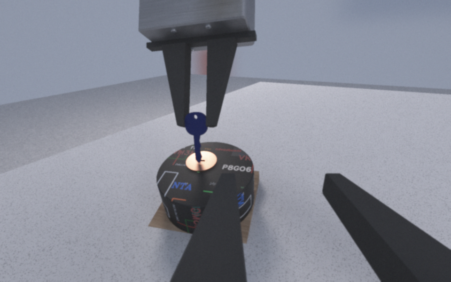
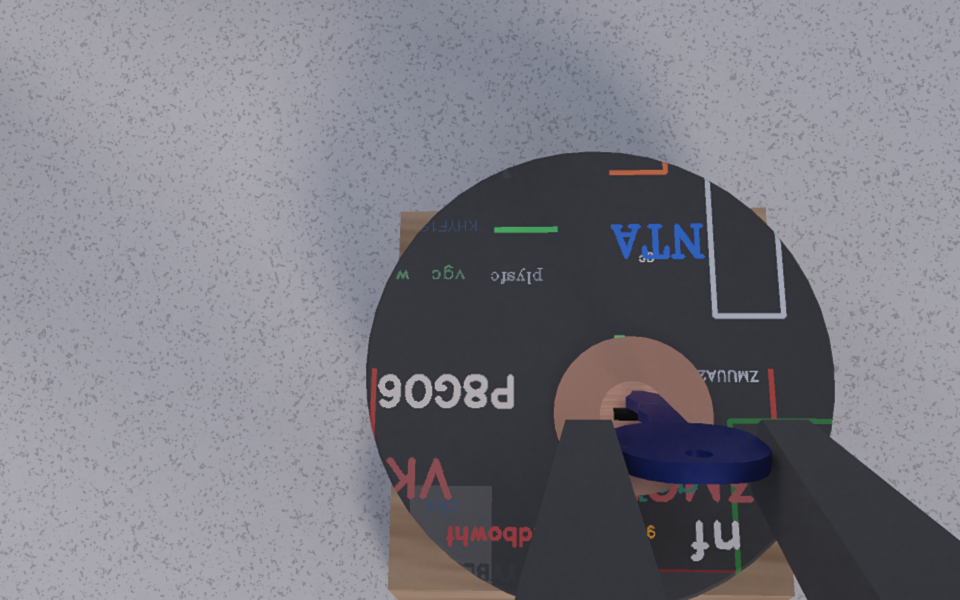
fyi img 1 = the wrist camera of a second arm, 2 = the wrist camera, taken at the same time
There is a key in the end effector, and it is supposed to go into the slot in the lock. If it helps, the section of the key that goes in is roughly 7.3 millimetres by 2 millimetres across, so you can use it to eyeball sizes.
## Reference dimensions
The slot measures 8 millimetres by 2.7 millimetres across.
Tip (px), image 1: (199, 162)
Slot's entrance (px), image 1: (201, 160)
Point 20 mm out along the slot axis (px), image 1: (198, 144)
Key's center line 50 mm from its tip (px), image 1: (195, 113)
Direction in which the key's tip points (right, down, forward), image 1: [0.05, 0.97, 0.23]
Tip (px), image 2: (637, 395)
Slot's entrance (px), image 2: (633, 414)
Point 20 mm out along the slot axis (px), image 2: (647, 403)
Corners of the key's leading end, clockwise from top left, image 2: (631, 390), (642, 390), (642, 400), (631, 400)
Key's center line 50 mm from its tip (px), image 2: (705, 471)
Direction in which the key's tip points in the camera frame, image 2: [0.00, -0.10, 1.00]
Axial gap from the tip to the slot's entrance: 1 mm
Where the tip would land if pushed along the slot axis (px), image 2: (636, 395)
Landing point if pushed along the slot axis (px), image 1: (199, 162)
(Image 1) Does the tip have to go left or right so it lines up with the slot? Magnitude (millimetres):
Right, 2 mm
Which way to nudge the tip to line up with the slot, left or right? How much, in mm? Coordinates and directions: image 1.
Right, 2 mm
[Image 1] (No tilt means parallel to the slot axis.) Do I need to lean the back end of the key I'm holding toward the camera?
Yes.
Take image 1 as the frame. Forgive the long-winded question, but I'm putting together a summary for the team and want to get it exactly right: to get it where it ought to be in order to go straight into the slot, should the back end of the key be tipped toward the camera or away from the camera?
Toward
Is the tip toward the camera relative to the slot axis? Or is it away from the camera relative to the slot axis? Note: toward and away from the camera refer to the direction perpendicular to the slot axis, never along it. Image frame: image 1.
Toward
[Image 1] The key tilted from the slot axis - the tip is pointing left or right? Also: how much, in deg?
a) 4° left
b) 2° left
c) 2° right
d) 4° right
a
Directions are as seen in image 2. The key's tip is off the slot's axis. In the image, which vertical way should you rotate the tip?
Down
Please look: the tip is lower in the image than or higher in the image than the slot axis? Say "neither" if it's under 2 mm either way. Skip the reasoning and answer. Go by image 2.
Higher
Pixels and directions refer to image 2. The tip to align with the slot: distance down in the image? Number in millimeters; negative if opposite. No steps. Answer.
4
